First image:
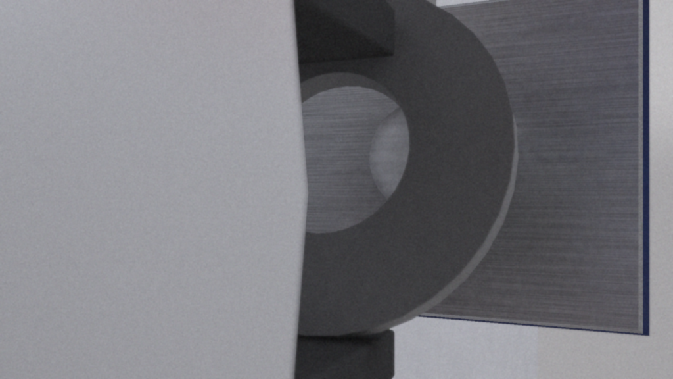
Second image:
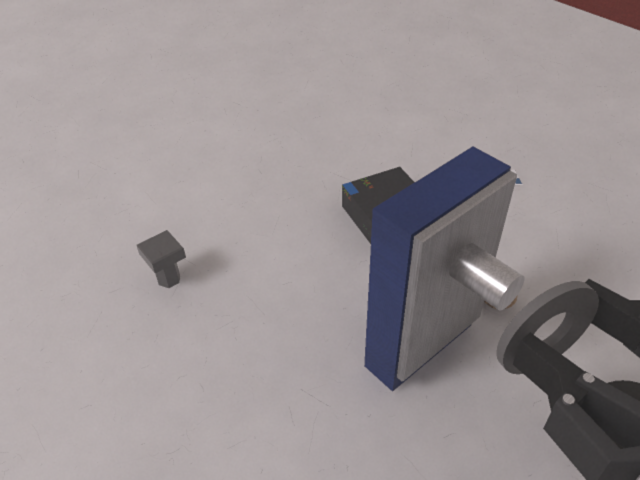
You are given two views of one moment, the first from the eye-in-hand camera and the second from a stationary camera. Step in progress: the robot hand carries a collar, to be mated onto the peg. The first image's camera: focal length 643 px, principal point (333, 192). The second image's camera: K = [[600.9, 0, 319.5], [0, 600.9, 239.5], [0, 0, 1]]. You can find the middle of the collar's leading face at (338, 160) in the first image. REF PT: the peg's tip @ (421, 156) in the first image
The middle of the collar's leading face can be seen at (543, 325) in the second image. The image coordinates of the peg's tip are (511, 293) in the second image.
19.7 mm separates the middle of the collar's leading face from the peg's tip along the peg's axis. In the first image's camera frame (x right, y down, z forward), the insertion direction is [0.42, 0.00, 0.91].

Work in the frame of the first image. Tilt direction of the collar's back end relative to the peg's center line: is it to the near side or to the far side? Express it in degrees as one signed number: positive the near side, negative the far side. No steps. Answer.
0

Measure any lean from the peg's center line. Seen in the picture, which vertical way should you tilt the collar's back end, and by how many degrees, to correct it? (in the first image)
Down, 16°

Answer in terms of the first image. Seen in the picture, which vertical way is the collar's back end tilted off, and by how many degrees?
Up, 16°

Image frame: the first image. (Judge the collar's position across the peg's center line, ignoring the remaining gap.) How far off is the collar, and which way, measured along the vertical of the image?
2.6 mm toward the bottom

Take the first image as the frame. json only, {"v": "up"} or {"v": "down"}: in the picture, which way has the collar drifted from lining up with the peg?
{"v": "down"}

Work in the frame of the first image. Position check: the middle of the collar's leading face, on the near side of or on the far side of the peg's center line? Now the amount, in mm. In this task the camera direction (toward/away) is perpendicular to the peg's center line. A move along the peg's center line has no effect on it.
7.6 mm to the far side

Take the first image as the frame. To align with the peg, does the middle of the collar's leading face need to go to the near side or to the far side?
near side
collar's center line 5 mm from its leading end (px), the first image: (327, 150)
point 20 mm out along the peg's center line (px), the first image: (384, 150)
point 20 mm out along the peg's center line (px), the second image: (546, 317)
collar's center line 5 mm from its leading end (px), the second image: (551, 332)
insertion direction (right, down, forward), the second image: [-0.66, -0.51, 0.55]
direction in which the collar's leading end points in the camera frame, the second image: [-0.43, -0.59, 0.69]
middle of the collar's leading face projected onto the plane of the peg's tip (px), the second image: (509, 302)
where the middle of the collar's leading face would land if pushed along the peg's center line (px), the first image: (381, 165)
